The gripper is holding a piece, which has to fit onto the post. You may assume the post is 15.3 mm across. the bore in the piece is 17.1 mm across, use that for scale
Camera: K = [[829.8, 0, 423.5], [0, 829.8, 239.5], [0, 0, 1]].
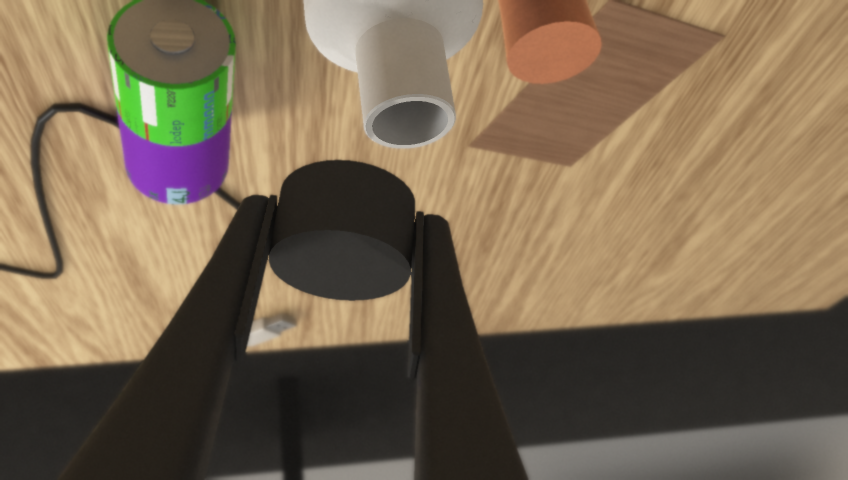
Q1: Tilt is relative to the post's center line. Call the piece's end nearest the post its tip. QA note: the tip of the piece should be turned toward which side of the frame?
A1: Left
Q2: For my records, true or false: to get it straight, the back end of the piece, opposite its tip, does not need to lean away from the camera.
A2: False
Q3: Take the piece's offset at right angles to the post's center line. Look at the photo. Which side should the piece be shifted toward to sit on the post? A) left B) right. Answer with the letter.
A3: B
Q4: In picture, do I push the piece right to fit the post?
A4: Yes
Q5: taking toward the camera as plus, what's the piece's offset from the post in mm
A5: +2 mm
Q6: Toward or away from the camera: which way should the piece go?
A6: Away from the camera
